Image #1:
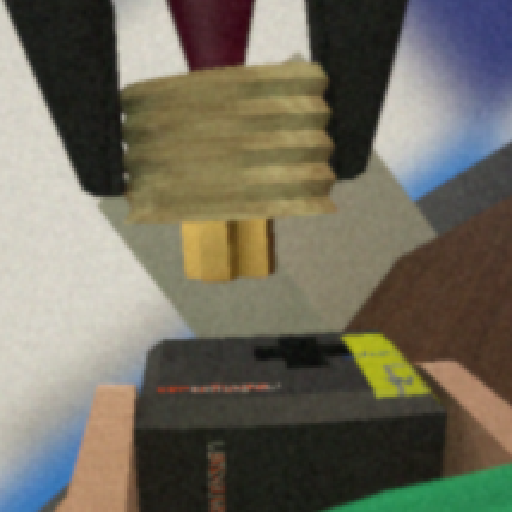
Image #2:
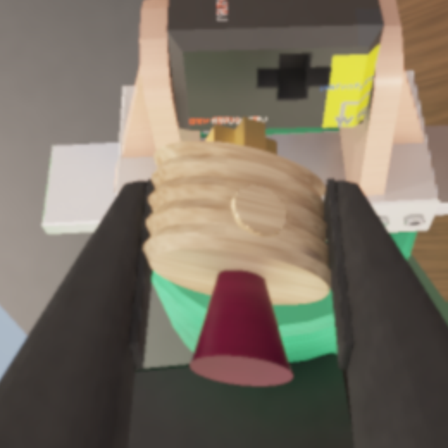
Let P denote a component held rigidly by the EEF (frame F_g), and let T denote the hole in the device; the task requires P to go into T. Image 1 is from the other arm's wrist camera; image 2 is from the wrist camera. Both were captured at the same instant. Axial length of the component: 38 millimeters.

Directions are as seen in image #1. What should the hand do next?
Tilt the component's tail end 2 deg right and 6 deg toward the camera, pivoting on its tip. Twist it 22 deg counterclockwise, as seen from its tail end. Move the component 9.2 mm right and 2.7 mm away from the camera. Then slide it straight in.

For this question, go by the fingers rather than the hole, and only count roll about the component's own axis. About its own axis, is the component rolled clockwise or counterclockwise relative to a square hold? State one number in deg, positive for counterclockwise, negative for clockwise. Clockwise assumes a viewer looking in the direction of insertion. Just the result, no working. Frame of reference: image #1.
-22
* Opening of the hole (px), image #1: (302,351)
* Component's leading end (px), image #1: (230,275)
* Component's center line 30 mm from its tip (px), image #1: (214,38)
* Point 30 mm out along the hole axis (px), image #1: (299,121)
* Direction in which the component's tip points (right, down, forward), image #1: [0.07, 1.00, -0.02]
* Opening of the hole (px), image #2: (293,77)
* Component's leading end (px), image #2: (241,138)
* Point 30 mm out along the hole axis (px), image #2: (310,238)
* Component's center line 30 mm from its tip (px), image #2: (241,311)
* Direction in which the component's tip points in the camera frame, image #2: [0.00, -0.70, 0.72]
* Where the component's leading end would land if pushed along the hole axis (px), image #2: (239,85)
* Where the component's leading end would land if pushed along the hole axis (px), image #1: (232,358)

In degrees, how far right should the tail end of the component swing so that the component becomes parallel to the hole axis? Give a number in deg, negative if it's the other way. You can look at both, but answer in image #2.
+1
